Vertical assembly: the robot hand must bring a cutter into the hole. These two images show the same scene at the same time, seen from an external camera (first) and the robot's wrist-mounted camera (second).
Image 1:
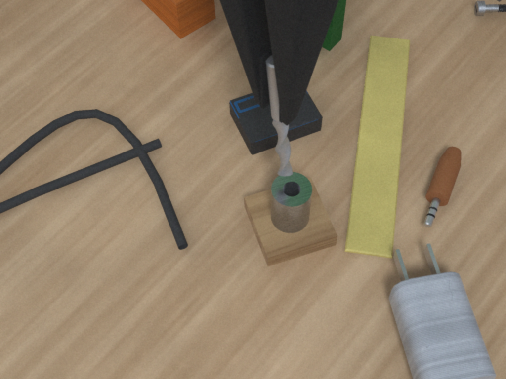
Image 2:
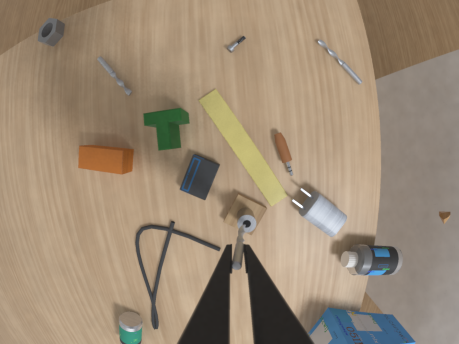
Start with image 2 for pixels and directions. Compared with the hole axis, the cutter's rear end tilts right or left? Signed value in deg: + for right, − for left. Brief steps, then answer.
Leading end at [242, 226]
50 mm back along its center line: [237, 257]
If it were straight, that would be at [246, 257]
The difference has a component of 8.6 px left
At about 1.67 px/mm, that's 8.6 / 1.67 = 5.1 mm
Its rear end leans asin(5.1 / 50) = 6° that way, so its leading end points right
So: -6
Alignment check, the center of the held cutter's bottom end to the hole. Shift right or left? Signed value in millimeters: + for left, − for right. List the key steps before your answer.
Leading end at [242, 226], hole at [246, 223]
Gap along the axis ≈ 6.9 mm
Pushed straight in, it lands at [242, 223]
Its miss has a component of 4.5 px left
Scale that way ≈ 1.2 px/mm
Offset = 4.5 / 1.2 = 3.8 mm
So: -3.8
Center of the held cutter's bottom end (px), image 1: [285, 173]
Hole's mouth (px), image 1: [291, 189]
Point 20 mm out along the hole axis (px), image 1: [293, 160]
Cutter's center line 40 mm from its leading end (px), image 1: [278, 103]
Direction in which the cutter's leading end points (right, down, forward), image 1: [0.09, 0.58, 0.81]
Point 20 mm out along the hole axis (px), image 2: [248, 233]
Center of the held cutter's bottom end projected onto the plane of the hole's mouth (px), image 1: [284, 183]
